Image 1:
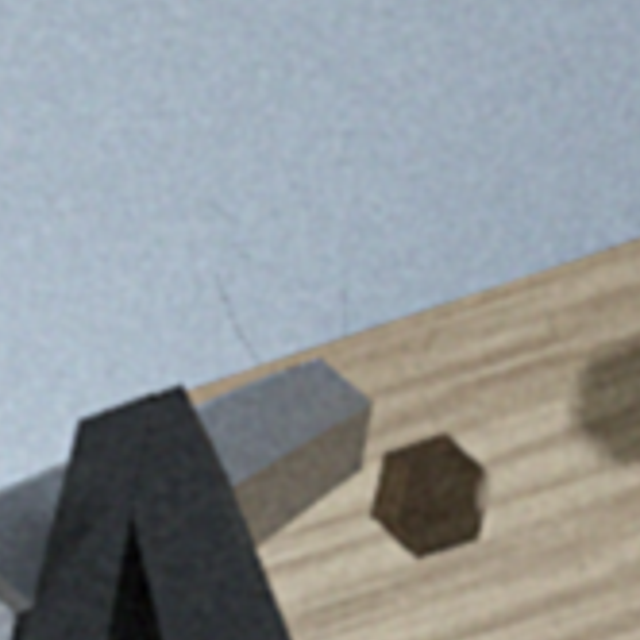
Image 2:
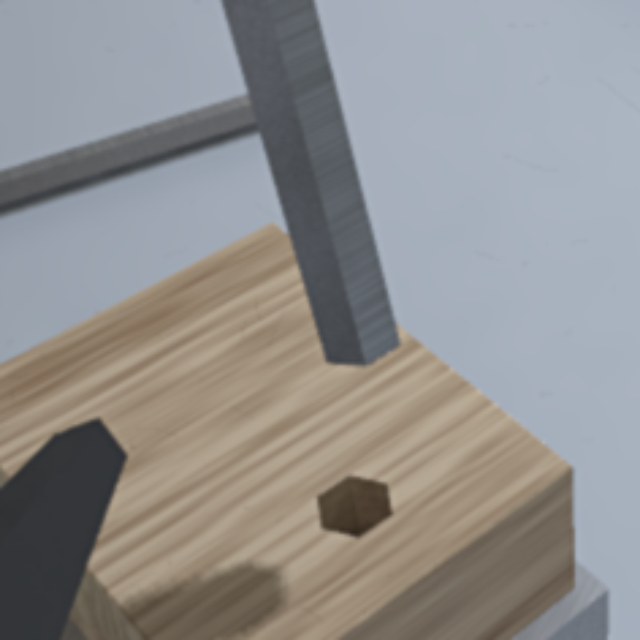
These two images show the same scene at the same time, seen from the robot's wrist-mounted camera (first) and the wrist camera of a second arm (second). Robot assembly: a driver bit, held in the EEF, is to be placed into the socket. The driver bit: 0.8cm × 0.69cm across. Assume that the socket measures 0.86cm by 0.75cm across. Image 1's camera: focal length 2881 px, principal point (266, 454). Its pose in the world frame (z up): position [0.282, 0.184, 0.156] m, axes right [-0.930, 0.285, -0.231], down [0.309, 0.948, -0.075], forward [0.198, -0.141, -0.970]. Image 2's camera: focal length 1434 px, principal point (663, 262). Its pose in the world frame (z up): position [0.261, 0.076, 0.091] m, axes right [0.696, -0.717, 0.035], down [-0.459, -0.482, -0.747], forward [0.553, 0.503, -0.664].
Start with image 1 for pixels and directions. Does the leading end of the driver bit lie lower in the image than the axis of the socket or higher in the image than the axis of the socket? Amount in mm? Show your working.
Leading end at (309, 424), socket at (431, 496)
Gap along the axis ≈ 24.8 mm
Pushed straight in, it lands at (391, 456)
Its miss has a component of 40.5 px up in the image
Scale that way ≈ 15.21 px/mm
Offset = 40.5 / 15.21 = 2.7 mm
Final answer: 2.7 mm higher
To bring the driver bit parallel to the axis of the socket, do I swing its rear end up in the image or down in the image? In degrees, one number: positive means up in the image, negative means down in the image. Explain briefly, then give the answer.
Leading end at (309, 424)
50 mm back along its center line: (111, 537)
If it were straight, that would be at (42, 319)
The difference has a component of 217.5 px down in the image
At about 24.62 px/mm, that's 217.5 / 24.62 = 8.8 mm
Its rear end leans asin(8.8 / 50) = 10° that way, so its leading end points up in the image
Final answer: 10
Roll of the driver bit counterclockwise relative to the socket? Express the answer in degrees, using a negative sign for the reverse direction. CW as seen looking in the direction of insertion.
1
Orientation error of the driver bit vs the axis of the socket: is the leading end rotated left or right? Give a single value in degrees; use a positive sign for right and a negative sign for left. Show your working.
Leading end at (309, 424)
50 mm back along its center line: (111, 537)
If it were straight, that would be at (42, 319)
The difference has a component of 63.3 px right
At about 23.68 px/mm, that's 63.3 / 23.68 = 2.7 mm
Its rear end leans asin(2.7 / 50) = 3° that way, so its leading end points left
Final answer: -3
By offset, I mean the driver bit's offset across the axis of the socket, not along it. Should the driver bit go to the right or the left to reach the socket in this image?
The right
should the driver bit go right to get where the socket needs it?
yes
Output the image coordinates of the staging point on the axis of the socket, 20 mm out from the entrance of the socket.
(371, 475)
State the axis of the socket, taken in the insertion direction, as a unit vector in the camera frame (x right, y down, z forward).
[0.23, 0.07, 0.97]
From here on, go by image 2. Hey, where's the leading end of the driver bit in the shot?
(362, 345)
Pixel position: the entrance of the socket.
(354, 505)
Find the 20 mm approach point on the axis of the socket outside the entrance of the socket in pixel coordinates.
(331, 372)
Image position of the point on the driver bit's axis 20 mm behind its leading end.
(312, 159)
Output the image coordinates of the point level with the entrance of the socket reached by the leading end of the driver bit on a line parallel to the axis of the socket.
(387, 514)
